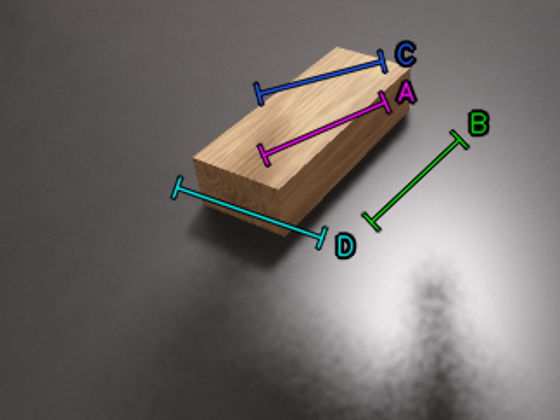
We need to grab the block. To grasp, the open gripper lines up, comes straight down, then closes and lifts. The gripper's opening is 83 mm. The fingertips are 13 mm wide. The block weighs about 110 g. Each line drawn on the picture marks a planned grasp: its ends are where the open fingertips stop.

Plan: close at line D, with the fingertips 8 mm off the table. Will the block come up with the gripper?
Yes
